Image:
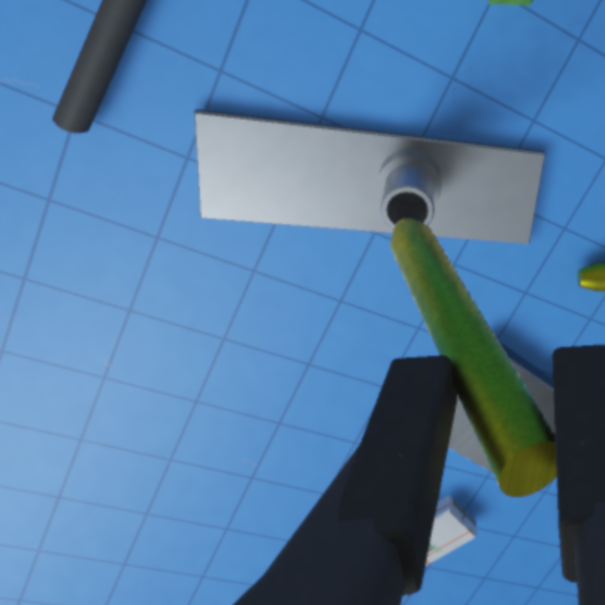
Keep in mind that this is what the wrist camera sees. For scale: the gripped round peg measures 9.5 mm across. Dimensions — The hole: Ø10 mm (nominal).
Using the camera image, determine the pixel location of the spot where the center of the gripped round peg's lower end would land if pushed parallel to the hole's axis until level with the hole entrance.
(408, 207)
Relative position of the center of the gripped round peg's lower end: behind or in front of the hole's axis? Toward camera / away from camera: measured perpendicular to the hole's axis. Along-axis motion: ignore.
in front
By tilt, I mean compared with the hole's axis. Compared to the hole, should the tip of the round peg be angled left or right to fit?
Right.
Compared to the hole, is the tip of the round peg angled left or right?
Left.
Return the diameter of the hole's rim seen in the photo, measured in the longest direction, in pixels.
42 px
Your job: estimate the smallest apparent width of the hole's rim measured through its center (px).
37 px
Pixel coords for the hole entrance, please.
(407, 210)
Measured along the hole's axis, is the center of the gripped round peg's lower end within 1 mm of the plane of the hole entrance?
no
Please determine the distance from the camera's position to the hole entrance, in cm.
15.0 cm
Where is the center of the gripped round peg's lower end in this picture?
(406, 229)
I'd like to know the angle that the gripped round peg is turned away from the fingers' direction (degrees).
25 deg
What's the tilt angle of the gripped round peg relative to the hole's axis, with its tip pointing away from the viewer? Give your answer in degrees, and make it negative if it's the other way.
-1
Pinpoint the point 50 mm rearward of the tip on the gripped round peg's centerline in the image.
(480, 370)
